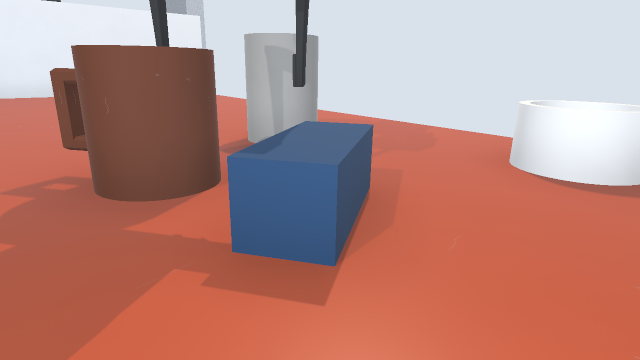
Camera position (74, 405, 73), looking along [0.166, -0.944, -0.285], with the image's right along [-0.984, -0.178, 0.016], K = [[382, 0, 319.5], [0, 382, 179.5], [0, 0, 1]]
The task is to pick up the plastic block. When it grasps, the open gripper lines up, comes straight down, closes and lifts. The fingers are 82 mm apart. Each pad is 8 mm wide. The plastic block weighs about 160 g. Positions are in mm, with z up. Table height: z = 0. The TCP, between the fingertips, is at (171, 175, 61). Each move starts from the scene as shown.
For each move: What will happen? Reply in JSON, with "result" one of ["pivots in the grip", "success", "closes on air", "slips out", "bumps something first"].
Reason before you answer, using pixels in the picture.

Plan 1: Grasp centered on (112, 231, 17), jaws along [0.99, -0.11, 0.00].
Open fingertips: (228, 176) and (388, 193)
Their height above the table: 17 mm
Way in: clear.
The fingers overlap it by 22 mm from their tips.
Width at the pads: 42 mm
Once gripped, the pads press on it head-on.
Weight: about 160 g
Center of mass: (316, 175), 9 mm horizontally from the middle of where it's gripped
The pads can hold that.
Answer: {"result": "success"}

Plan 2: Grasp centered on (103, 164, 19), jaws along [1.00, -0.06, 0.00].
Open fingertips: (279, 148) and (404, 157)
Their height above the table: 19 mm
Way in: clear.
Between the pads: nothing. They close 3 mm to the side of it.
Answer: {"result": "closes on air"}
